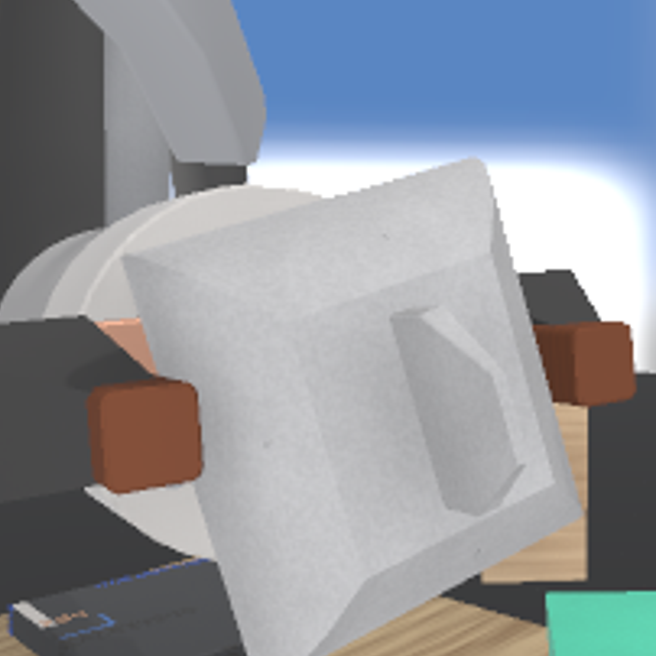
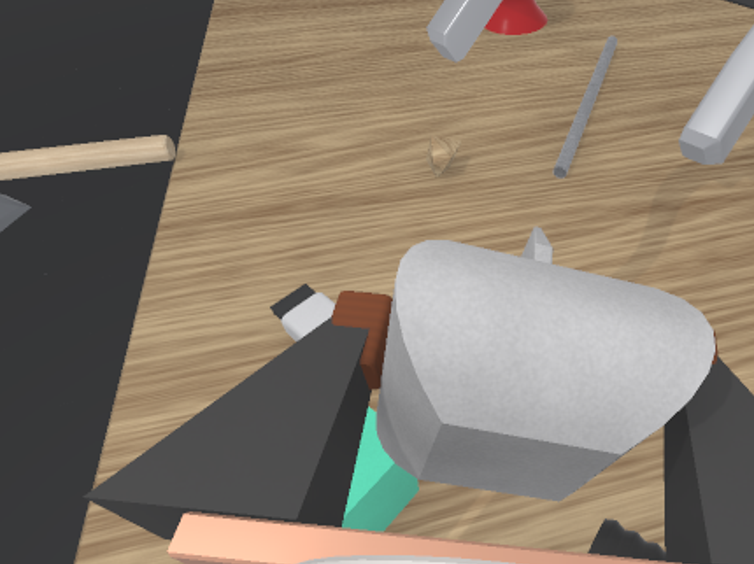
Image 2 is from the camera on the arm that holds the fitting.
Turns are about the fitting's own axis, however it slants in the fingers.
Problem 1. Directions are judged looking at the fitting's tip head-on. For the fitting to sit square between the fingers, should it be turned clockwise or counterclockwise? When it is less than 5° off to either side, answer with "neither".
Clockwise
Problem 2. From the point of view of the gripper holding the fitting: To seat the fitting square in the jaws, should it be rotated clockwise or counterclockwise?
Counterclockwise
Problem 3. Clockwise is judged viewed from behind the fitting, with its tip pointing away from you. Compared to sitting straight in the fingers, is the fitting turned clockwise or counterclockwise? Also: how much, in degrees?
Clockwise, 12°
